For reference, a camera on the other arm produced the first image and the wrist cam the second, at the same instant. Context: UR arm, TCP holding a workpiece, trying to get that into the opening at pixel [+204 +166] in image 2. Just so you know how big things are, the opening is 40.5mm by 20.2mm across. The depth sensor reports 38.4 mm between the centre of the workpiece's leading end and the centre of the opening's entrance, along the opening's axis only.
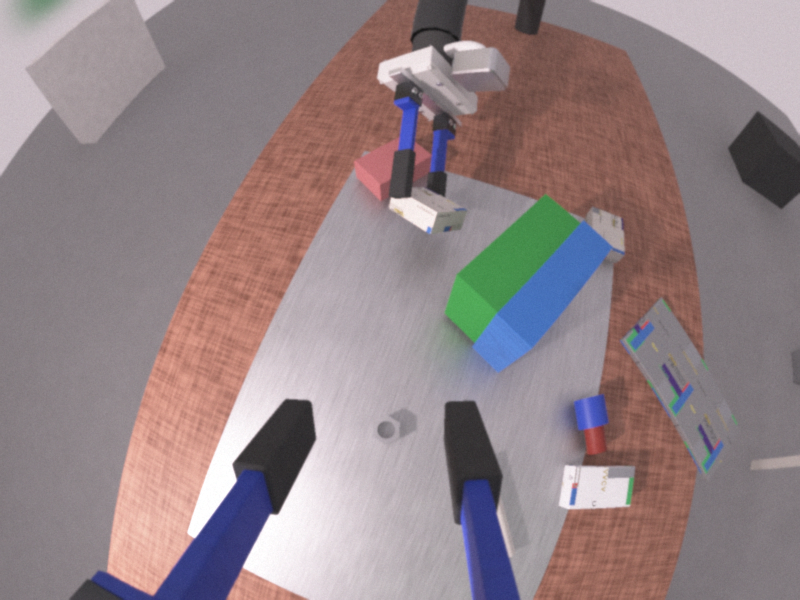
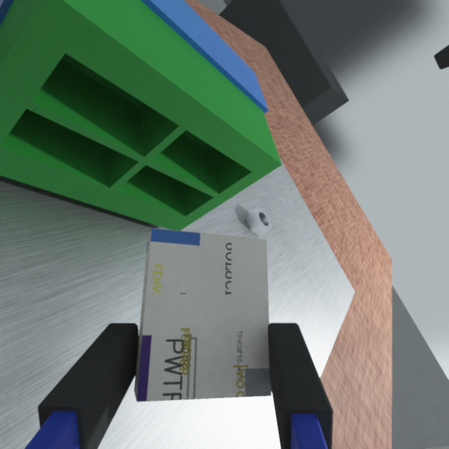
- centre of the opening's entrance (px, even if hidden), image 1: (479, 263)
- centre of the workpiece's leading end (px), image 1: (449, 221)
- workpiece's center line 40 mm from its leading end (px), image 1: (413, 200)
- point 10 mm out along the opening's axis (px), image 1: (468, 254)
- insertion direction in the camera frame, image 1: [0.68, 0.68, -0.28]
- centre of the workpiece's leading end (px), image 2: (205, 240)
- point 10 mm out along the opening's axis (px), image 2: (208, 185)
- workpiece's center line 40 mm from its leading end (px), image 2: (201, 368)
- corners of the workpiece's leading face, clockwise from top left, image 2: (151, 227), (266, 239), (248, 251), (147, 242)
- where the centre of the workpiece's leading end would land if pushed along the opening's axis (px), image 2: (189, 155)
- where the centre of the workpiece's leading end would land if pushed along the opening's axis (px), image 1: (488, 254)
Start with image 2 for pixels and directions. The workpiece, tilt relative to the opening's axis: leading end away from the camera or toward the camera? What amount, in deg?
toward, 10°
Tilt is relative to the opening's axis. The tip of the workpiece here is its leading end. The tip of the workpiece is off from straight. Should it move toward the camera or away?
away
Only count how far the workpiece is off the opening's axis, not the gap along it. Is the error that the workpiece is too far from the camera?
No
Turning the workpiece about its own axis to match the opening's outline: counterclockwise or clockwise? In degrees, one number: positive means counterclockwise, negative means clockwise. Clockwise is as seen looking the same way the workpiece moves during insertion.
-33
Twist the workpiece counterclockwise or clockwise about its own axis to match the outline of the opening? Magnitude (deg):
clockwise, 33°
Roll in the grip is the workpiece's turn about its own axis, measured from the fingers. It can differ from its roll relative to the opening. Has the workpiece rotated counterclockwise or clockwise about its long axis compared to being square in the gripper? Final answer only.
clockwise
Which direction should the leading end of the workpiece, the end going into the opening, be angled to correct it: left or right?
left
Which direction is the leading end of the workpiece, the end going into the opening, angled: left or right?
right
